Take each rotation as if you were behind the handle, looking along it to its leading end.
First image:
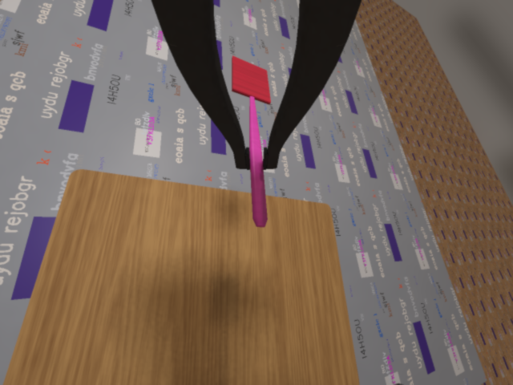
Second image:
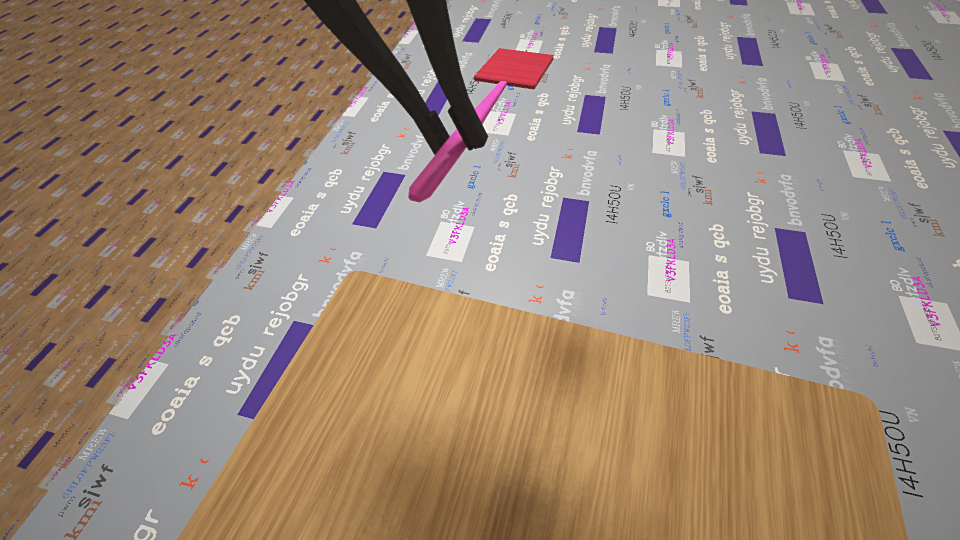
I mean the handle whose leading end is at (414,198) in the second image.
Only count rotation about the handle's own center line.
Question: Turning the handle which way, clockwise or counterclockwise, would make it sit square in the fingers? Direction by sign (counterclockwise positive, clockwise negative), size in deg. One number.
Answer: -25
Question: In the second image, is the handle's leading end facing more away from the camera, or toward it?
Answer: Toward
